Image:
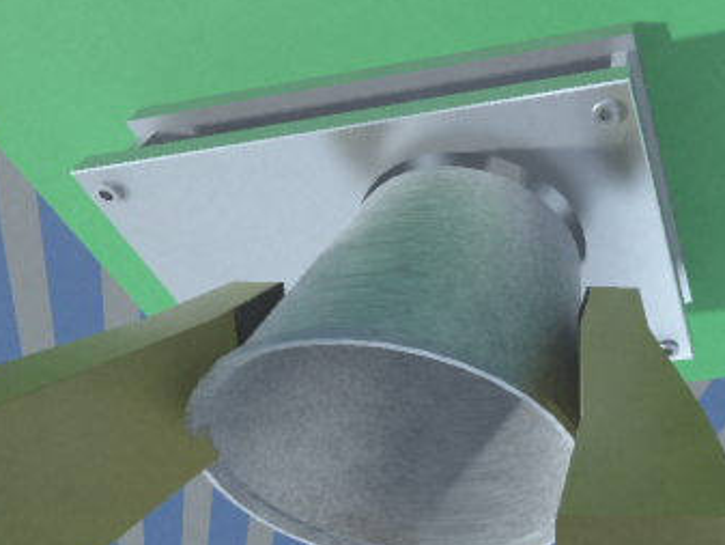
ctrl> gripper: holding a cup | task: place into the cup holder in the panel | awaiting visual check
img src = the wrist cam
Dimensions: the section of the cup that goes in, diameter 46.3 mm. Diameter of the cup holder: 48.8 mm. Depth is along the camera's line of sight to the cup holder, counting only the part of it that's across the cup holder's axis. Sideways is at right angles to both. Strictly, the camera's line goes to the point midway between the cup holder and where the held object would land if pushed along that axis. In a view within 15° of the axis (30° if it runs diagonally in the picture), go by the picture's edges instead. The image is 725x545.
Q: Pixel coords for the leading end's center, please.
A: (468, 259)
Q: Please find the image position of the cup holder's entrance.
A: (473, 246)
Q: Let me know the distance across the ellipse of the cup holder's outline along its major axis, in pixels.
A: 232
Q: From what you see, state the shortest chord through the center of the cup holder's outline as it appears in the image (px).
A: 168
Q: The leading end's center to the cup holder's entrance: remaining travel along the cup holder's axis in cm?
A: 0.67 cm
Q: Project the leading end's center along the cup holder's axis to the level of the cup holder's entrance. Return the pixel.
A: (475, 238)
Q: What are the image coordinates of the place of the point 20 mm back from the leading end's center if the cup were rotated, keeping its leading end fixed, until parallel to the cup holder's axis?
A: (446, 330)
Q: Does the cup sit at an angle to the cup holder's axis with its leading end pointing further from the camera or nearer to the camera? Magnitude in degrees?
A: 1° nearer
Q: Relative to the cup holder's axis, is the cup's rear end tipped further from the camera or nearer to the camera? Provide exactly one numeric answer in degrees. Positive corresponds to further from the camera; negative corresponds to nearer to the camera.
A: 1
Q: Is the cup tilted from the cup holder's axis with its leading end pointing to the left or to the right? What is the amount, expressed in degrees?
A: 1° right
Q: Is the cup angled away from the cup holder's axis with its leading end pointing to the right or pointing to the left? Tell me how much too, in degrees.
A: 1° right
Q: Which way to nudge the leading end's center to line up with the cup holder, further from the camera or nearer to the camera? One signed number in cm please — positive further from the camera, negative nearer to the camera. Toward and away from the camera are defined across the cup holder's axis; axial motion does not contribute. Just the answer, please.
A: 0.24
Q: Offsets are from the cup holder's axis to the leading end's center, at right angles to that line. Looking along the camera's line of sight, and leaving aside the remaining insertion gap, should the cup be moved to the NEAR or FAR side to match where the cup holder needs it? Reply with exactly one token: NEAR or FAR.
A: FAR
